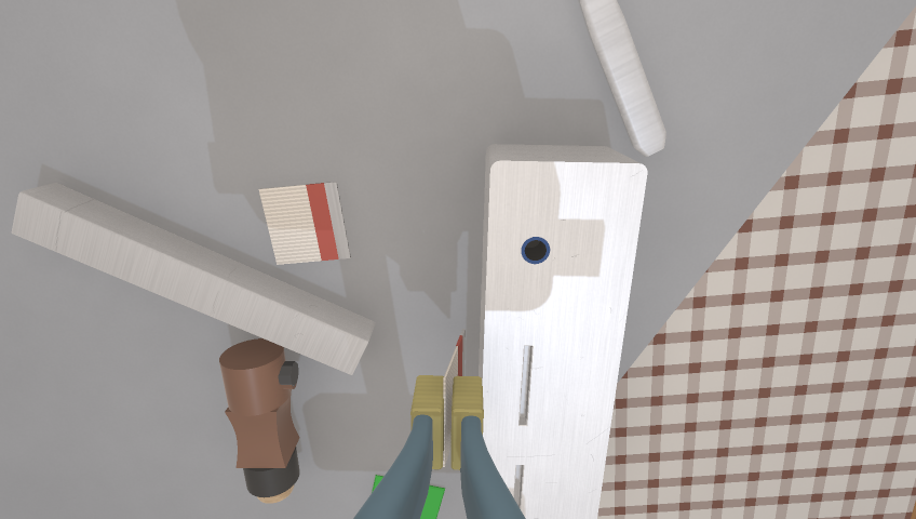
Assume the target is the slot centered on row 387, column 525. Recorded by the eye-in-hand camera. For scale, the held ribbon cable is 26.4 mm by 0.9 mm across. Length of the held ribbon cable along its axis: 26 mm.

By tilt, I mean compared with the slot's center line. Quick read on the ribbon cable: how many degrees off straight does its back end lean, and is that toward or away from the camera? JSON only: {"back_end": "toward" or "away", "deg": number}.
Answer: {"back_end": "toward", "deg": 2}
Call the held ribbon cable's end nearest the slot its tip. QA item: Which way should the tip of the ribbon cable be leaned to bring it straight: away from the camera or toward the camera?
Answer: The tip should be leaned 2° toward the camera.
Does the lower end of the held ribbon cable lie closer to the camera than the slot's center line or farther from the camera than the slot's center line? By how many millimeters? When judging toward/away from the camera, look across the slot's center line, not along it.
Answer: Closer, 8.2 mm
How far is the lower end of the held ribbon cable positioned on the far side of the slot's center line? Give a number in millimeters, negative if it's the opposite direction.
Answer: -8.2
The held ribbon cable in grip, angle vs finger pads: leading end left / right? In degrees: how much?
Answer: Right, 10 deg
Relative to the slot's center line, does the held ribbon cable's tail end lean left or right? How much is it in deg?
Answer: Left, 10 deg
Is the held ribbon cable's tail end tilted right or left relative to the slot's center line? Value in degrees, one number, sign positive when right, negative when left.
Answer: -10
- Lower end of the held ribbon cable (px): (463, 369)
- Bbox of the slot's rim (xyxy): [519, 346, 532, 425]
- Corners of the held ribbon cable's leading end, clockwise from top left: (462, 329), (465, 329), (463, 406), (460, 405)
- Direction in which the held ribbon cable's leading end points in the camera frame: [0.18, -0.32, 0.93]
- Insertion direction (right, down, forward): [0.01, -0.34, 0.94]
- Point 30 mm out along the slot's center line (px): (539, 459)
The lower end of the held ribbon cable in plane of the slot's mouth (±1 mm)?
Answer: Yes
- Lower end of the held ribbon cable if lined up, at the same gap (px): (525, 388)
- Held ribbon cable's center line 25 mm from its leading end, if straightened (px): (462, 424)
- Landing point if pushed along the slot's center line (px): (463, 368)
